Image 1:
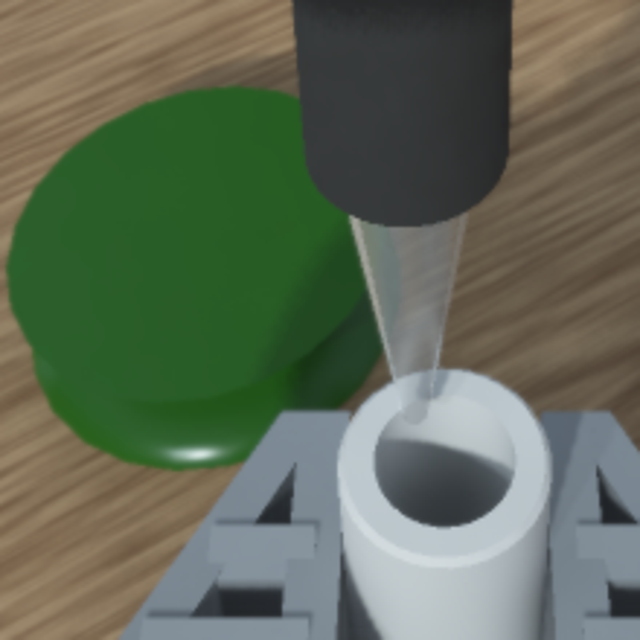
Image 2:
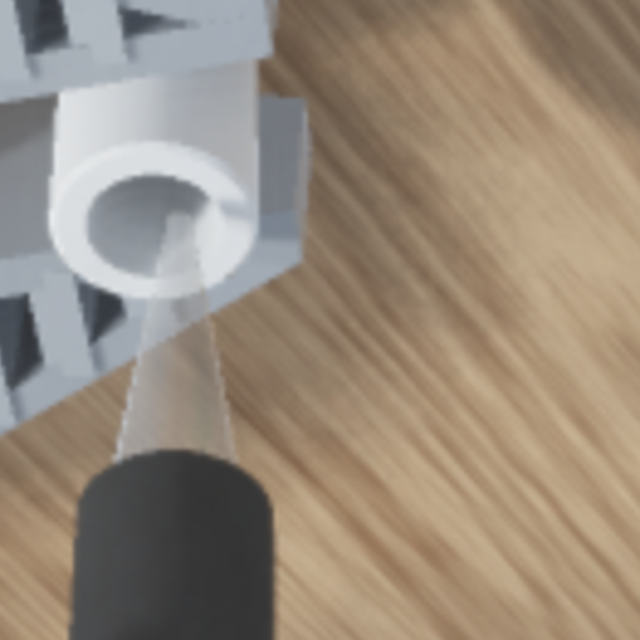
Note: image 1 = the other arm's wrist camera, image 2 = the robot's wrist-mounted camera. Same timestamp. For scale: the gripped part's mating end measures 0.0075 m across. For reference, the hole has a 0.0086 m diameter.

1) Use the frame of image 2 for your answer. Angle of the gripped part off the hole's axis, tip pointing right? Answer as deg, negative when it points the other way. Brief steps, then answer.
Tip at [180, 221]
20 mm back along its center line: [175, 464]
If it were straight, that would be at [176, 464]
The difference has a component of 0.6 px left
At about 18.23 px/mm, that's 0.6 / 18.23 = 0.0 mm
Its tail end leans asin(0.0 / 20) = 0° that way
=> 0
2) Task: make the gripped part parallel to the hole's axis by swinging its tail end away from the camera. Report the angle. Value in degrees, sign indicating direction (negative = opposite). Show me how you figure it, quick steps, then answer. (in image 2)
Tip at [180, 221]
20 mm back along its center line: [175, 464]
If it were straight, that would be at [176, 464]
The difference has a component of 0.1 px towards the camera
At about 12.6 px/mm, that's 0.1 / 12.6 = 0.0 mm
Its tail end leans asin(0.0 / 20) = 0° that way
=> 0
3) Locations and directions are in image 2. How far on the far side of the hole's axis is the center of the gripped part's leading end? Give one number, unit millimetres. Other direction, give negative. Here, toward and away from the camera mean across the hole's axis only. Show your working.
Image 2: tip at [180, 221], hole at [154, 226]
Image 1: tip at [414, 413], hole at [444, 459]
Let g be the gap along the axis, d the offset away from image 2's camera, and s the offset to the right in image 2
s ≈ 1.6 mm
In image 2 it looks -0.4 mm out along the axis: 0.67 g + 0.74 d - 0.01 s = -0.4
In image 1 it looks -1.8 mm across the axis (right is positive): 0.99 d + 0.16 s = -1.8
Solving: g = 1.7 mm, d = -2.1 mm
=> -2.1
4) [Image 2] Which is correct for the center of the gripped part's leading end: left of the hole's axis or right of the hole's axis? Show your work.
Tip at [180, 221], hole at [154, 226]
Gap along the axis ≈ 1.8 mm
Pushed straight in, it lands at [180, 202]
Its miss has a component of 26.0 px right
Scale that way ≈ 16.27 px/mm
Offset = 26.0 / 16.27 = 1.6 mm
=> right
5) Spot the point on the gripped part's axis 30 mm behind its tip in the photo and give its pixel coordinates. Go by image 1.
[404, 62]
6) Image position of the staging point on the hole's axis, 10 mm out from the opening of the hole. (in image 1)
[443, 358]
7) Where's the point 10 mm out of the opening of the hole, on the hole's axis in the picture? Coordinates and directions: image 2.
[150, 340]
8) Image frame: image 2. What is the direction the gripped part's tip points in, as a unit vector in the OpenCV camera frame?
[0.03, -0.62, 0.79]
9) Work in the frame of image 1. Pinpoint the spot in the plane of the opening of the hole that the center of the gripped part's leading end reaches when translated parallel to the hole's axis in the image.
[415, 430]
